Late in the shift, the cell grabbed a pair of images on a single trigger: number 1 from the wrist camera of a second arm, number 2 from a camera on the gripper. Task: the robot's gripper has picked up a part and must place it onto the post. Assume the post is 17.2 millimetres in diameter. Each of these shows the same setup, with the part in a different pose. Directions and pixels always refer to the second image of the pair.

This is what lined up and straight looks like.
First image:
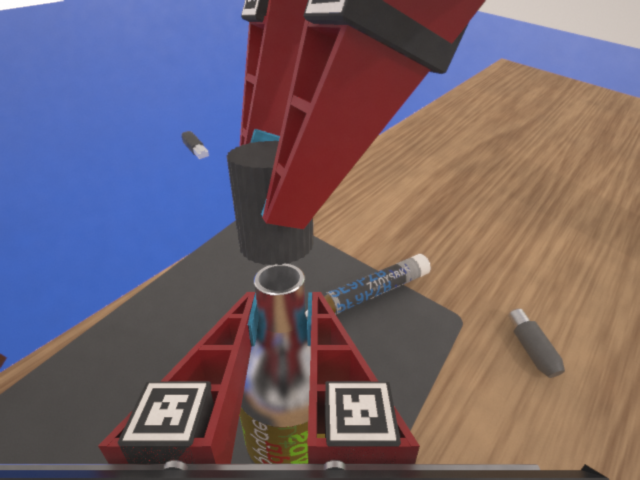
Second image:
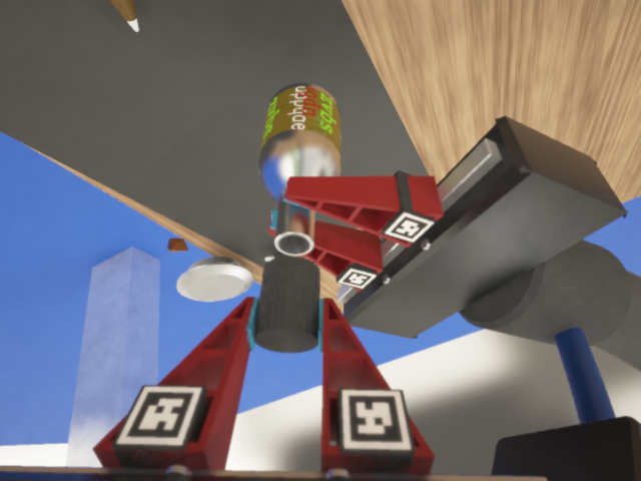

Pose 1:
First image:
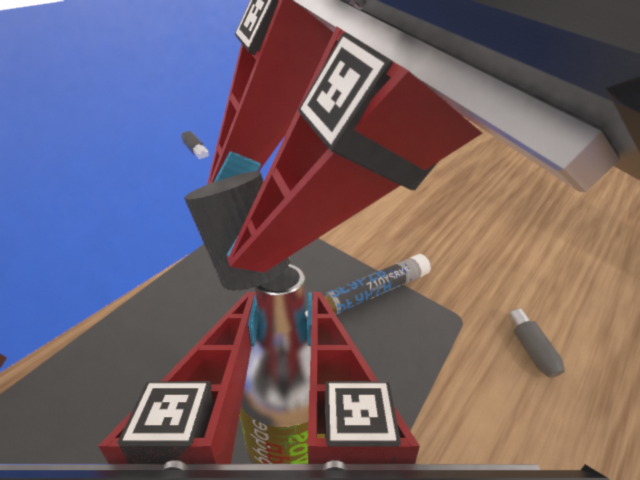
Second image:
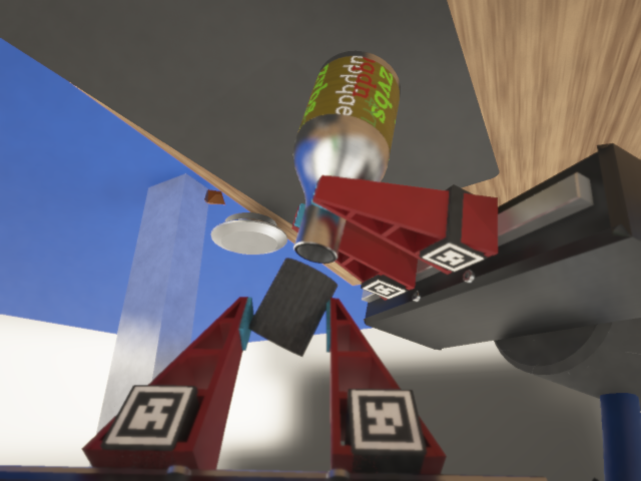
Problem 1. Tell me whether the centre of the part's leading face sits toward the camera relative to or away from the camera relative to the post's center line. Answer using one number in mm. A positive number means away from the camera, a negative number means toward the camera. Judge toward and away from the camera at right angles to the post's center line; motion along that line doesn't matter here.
+7.4
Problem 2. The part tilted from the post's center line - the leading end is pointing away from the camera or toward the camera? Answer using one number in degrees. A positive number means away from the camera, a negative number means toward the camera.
-13
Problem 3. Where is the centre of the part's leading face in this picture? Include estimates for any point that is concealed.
(311, 272)
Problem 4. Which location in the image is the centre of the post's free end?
(315, 253)
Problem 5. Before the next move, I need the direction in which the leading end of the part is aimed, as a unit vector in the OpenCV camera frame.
[0.45, -0.86, 0.25]

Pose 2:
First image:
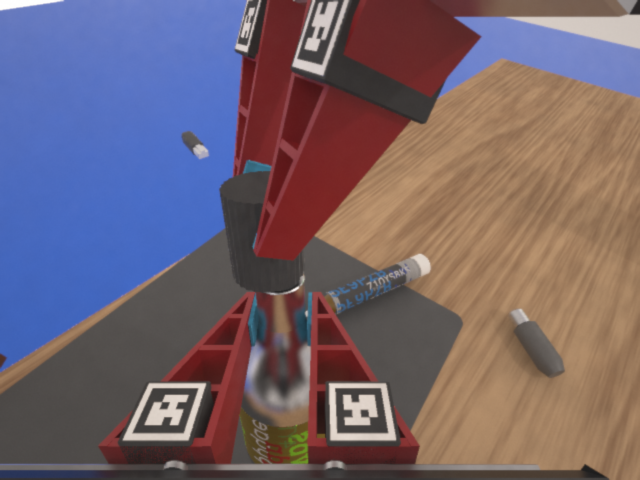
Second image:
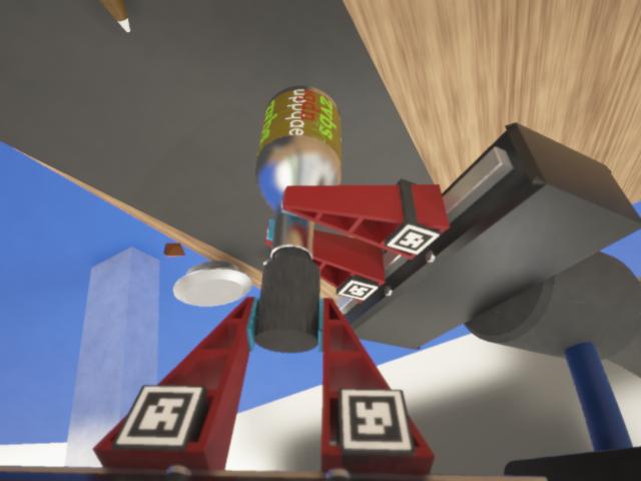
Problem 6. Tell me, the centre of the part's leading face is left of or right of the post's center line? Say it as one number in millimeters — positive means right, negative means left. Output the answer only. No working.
+0.6
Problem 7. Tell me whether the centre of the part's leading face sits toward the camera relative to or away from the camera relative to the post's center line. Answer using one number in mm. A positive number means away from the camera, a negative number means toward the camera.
+3.4
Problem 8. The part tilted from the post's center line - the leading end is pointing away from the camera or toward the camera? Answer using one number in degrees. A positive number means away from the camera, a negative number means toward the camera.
0
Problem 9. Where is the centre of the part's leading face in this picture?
(292, 271)
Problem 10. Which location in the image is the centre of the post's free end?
(291, 258)
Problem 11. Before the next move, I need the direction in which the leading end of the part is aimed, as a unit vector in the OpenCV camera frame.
[0.02, -0.80, 0.60]
